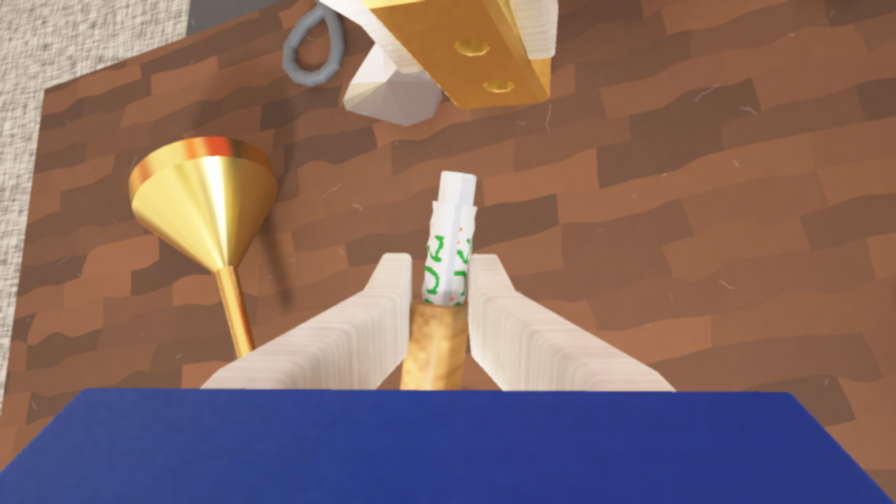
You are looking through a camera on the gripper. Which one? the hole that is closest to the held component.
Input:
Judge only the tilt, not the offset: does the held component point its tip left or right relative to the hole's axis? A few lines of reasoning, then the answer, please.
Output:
Tip at (459, 173)
30 mm back along its center line: (440, 315)
If it were straight, that would be at (451, 318)
The difference has a component of 11.4 px left
At about 4.85 px/mm, that's 11.4 / 4.85 = 2.4 mm
Its rear end leans asin(2.4 / 30) = 5° that way, so its tip points right
=> right
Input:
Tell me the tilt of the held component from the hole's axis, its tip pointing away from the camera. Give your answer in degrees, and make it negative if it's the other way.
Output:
-12
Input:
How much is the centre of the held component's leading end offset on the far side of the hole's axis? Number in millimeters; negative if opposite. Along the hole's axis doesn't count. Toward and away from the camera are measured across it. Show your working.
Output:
Tip at (459, 173), hole at (471, 47)
Gap along the axis ≈ 29.9 mm
Pushed straight in, it lands at (466, 38)
Its miss has a component of 8.9 px toward the camera
Scale that way ≈ 2.14 px/mm
Offset = 8.9 / 2.14 = 4.2 mm
=> -4.2
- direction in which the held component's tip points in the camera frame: [0.13, -0.99, -0.06]
